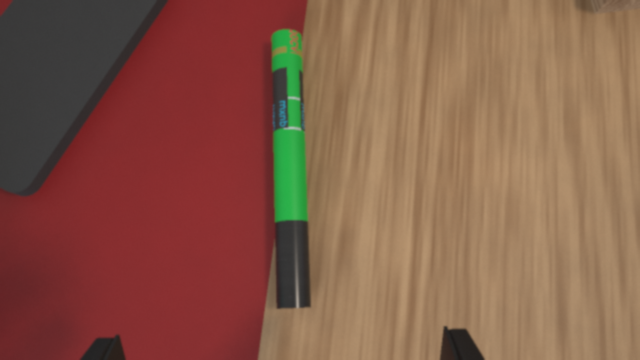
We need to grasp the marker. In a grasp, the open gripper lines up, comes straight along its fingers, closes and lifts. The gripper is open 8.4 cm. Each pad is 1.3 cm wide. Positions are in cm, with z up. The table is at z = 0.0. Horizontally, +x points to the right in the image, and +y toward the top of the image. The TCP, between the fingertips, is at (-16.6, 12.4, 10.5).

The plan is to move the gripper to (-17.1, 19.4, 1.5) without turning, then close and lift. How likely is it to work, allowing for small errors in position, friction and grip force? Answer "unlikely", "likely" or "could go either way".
could go either way
